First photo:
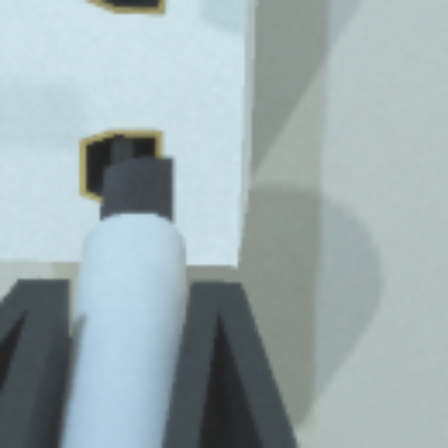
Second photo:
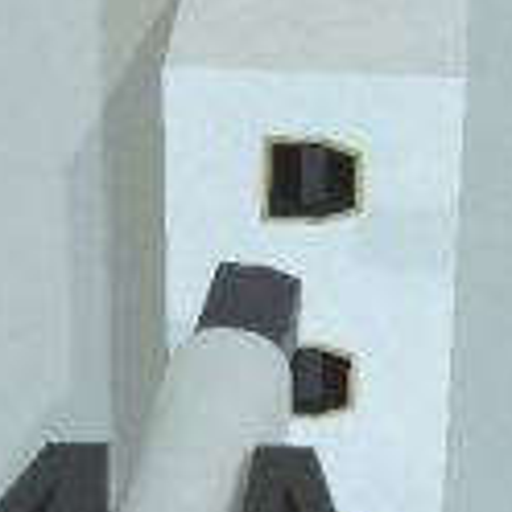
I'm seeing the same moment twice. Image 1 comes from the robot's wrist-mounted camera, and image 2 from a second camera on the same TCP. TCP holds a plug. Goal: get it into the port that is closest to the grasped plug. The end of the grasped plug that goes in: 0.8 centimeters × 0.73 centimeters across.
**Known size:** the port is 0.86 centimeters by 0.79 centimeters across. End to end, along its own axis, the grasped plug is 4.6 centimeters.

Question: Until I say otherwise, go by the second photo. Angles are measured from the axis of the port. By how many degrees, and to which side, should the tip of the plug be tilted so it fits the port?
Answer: 6° to the left
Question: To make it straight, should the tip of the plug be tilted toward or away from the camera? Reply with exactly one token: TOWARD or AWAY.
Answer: TOWARD
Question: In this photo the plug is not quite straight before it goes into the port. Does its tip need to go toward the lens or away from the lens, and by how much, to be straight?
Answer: Toward the lens, 4°
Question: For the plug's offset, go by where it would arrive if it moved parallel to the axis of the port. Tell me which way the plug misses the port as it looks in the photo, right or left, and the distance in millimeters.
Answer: Left, 3.0 millimeters
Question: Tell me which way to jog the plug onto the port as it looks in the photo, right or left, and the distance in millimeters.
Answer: Right, 3.0 millimeters
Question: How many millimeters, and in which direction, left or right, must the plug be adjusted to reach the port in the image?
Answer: 3.0 mm, right
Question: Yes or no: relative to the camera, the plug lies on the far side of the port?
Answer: Yes
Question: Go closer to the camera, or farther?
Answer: Closer.
